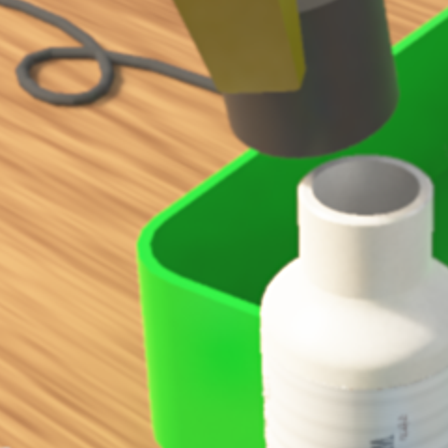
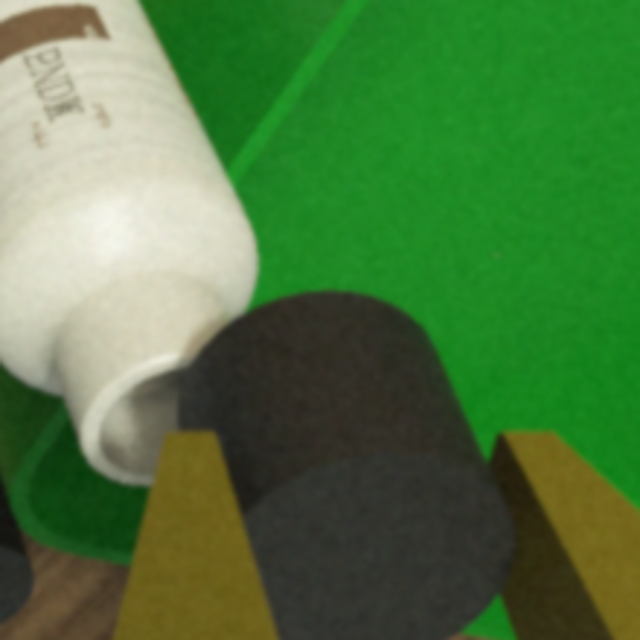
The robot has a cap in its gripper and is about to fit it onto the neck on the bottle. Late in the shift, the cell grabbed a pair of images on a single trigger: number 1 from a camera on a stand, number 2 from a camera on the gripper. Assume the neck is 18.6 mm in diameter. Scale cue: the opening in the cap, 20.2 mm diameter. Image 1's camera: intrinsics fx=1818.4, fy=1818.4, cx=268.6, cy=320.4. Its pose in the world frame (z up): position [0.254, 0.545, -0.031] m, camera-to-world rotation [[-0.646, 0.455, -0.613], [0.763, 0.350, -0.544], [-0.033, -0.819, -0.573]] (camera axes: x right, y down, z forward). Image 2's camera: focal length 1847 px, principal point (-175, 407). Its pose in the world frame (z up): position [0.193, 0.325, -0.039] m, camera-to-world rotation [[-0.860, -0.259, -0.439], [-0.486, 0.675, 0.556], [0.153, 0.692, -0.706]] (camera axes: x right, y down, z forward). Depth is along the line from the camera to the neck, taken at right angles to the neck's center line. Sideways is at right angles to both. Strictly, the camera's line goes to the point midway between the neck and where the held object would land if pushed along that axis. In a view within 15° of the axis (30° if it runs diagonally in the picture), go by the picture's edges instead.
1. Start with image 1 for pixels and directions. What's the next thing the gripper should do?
Tilt the cap's back end 8 deg right and 8 deg to the far side, pivoting on its leading end. Move the cap 7.2 mm right and 11.1 mm to the near side. Then guide it straight on.
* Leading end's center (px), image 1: (313, 105)
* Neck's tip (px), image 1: (365, 187)
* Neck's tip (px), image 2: (173, 422)
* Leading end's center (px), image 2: (307, 396)
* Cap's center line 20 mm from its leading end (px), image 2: (356, 538)
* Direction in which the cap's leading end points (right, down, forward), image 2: [0.00, -0.61, 0.79]
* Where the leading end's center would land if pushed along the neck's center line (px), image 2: (283, 346)
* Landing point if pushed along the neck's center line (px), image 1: (314, 148)
